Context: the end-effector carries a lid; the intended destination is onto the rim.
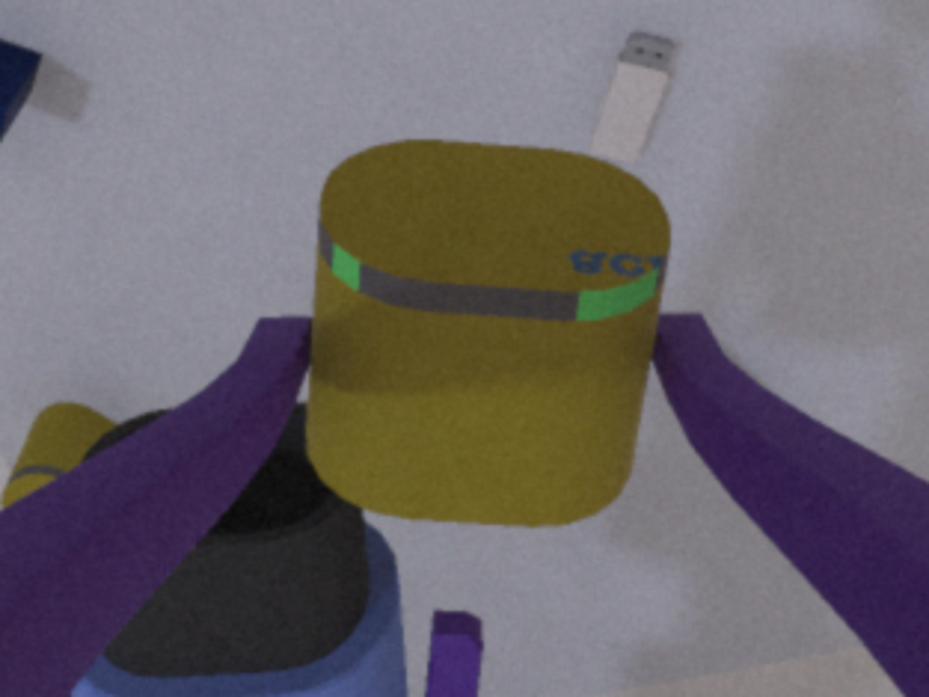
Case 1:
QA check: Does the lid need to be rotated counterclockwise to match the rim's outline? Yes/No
Yes
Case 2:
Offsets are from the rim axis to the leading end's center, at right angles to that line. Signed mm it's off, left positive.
-31.8 mm
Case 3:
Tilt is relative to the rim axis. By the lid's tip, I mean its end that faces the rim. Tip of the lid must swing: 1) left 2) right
2
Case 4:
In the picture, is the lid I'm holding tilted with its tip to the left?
Yes
